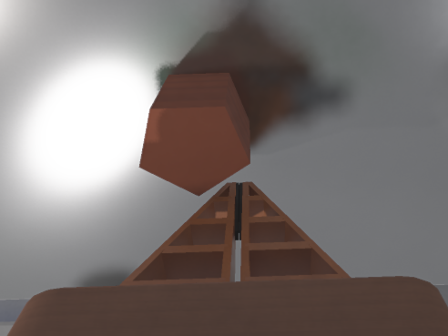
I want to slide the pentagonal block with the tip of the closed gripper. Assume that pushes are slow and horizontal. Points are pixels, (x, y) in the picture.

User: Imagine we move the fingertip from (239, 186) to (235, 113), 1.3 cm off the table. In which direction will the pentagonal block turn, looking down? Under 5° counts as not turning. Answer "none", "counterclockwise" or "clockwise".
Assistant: counterclockwise
